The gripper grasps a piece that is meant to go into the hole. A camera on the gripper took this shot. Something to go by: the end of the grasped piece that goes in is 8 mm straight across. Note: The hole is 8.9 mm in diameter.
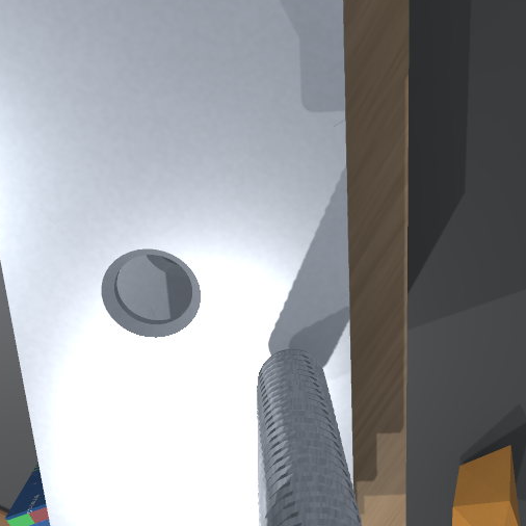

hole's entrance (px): [151, 294]
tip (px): [290, 379]
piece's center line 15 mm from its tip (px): [298, 438]
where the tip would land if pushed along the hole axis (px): [292, 365]
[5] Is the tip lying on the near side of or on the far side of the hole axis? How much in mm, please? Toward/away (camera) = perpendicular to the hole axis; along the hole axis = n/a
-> far side, 4 mm
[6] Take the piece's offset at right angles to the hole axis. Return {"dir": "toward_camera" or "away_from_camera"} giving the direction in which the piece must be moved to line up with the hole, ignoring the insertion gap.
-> {"dir": "toward_camera"}
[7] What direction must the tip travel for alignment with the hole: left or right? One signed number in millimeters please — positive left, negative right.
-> 18
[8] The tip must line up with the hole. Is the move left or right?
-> left
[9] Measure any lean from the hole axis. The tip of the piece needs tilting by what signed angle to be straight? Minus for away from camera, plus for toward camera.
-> +11°
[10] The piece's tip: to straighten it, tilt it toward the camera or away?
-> Toward, by 11°.
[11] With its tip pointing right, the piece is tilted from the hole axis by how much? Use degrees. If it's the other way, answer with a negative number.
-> -3
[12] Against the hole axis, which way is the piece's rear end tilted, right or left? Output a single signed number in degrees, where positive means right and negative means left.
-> 3
